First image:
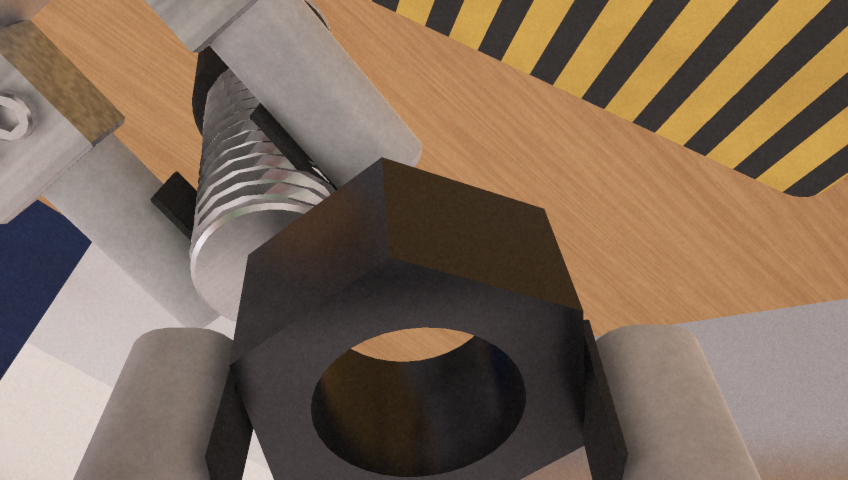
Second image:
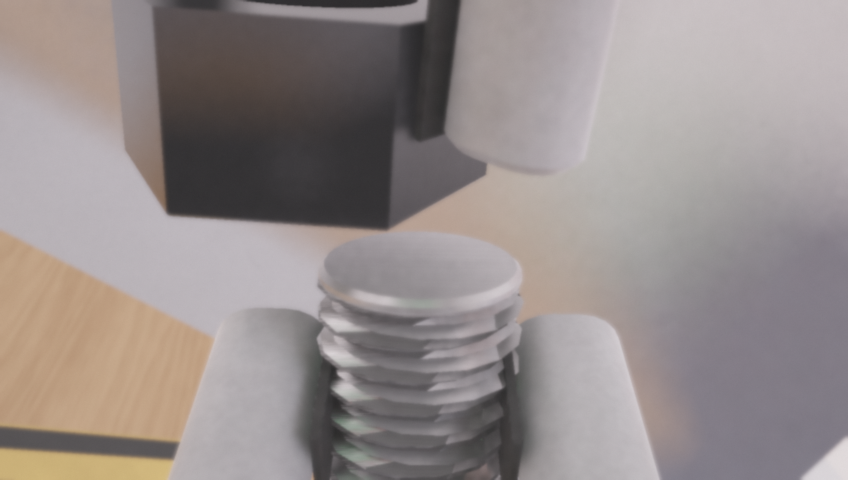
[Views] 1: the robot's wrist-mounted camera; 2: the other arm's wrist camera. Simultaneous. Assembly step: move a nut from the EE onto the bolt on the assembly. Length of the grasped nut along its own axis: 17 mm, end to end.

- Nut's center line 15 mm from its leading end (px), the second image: (307, 14)
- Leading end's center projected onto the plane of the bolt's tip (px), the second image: (308, 229)
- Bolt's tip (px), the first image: (274, 272)
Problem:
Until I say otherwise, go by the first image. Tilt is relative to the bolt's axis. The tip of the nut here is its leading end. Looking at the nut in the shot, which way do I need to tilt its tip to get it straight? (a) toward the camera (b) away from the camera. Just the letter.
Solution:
a
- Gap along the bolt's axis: 7 mm
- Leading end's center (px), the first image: (408, 295)
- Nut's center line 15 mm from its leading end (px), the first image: (417, 393)
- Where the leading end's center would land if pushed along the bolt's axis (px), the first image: (399, 258)
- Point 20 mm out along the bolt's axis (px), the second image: (425, 43)
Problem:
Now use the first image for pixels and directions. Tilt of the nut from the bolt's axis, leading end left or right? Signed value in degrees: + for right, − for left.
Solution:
5
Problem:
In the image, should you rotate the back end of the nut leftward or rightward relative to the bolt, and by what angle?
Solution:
Rightward, 5°
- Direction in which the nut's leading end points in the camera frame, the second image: [-0.07, 0.91, 0.40]
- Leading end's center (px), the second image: (306, 165)
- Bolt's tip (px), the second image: (420, 261)
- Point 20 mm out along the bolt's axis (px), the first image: (278, 401)
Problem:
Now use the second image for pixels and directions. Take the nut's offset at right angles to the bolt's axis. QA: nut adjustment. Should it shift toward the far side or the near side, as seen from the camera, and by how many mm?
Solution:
Near side, 10 mm
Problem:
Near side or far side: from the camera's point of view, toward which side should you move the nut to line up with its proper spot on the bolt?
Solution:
Near side
